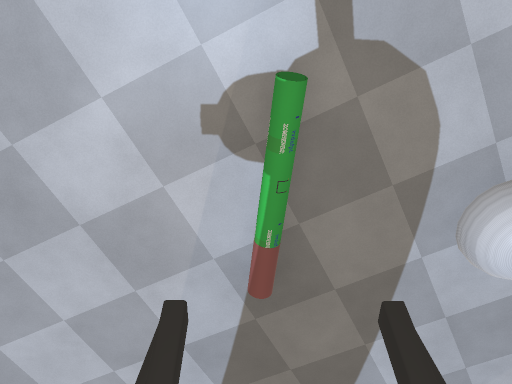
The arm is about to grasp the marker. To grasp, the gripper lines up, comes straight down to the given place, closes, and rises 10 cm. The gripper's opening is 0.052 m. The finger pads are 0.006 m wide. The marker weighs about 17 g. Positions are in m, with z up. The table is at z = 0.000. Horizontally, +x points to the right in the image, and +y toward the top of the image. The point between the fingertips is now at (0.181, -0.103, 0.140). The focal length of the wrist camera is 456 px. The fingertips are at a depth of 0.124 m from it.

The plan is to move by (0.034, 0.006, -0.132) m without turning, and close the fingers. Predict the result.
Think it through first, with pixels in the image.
Open fingertips: (283, 114) and (383, 115)
Their height above the table: 0.008 m
Way in: a finger hits the marker at (282, 126).
Answer: A finger hits the marker on the way in.

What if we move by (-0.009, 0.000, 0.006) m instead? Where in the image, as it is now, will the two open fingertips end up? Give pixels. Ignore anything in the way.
(152, 327) and (351, 327)
